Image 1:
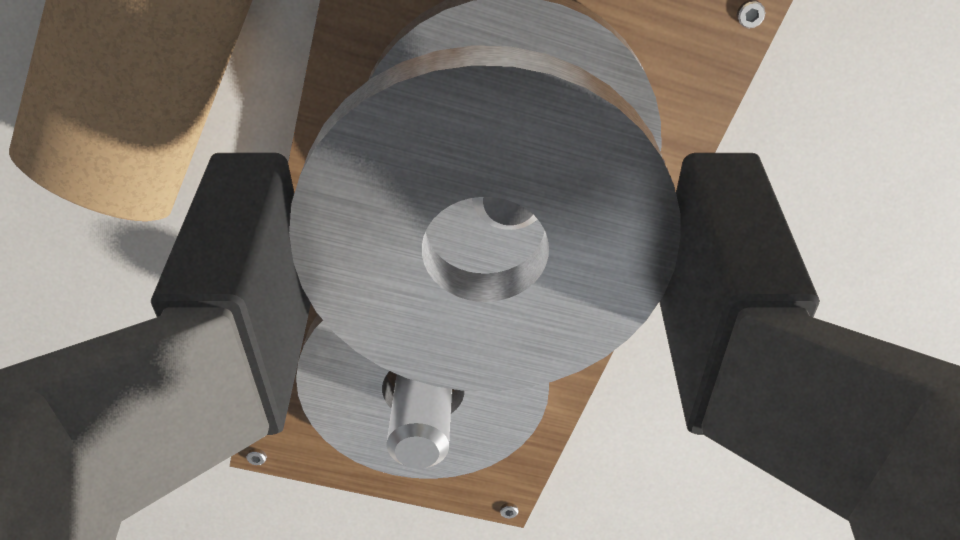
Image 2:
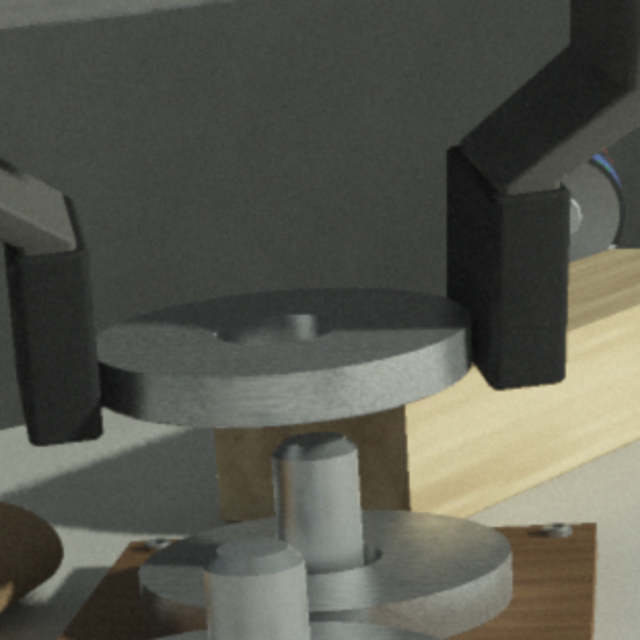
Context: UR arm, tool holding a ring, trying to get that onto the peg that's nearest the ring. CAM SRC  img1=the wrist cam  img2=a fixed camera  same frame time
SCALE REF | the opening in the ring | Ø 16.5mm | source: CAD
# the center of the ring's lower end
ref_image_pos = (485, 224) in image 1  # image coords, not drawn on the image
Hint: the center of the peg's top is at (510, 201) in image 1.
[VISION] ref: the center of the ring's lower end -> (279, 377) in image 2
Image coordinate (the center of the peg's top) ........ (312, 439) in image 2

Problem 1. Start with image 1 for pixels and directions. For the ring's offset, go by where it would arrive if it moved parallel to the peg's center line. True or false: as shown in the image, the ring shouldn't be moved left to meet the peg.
True
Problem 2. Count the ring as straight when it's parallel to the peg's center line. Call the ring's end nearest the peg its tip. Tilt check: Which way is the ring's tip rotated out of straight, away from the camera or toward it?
The tip is rotated 3° toward the camera.
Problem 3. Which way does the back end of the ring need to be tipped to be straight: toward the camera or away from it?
The back end needs to be tipped toward the camera.
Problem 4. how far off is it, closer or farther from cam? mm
closer, 1.2 mm
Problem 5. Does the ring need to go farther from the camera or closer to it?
Farther from the camera, by 1.2 mm.
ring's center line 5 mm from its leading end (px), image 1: (485, 245)
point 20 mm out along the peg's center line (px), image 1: (514, 276)
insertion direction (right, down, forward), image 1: [0.00, -0.54, 0.84]
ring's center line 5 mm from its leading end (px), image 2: (277, 340)
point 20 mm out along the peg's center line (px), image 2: (302, 292)
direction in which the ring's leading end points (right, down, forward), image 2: [0.13, 0.93, 0.34]
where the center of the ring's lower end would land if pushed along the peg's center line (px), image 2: (284, 440)
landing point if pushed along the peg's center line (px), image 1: (485, 194)
